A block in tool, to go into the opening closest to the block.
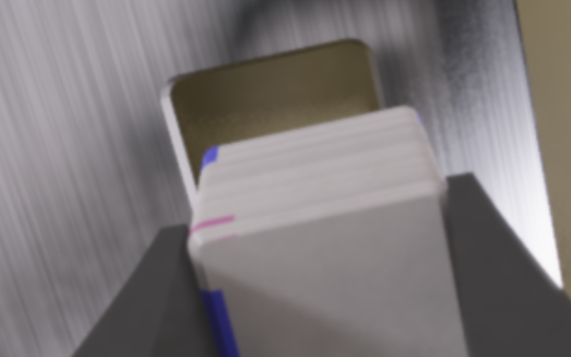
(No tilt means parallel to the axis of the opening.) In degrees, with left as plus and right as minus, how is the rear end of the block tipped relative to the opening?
-5°

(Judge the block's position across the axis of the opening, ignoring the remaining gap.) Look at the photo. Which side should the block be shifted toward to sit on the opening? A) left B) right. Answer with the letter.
A

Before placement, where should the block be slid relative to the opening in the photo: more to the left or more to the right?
It should be slid more to the left.

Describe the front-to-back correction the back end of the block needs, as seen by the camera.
Leaning away from the camera

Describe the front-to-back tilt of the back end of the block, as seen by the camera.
Leaning toward the camera

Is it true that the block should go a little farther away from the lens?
No

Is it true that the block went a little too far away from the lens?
Yes

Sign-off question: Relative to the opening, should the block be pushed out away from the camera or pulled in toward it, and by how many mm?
In toward the camera, 1.0 mm
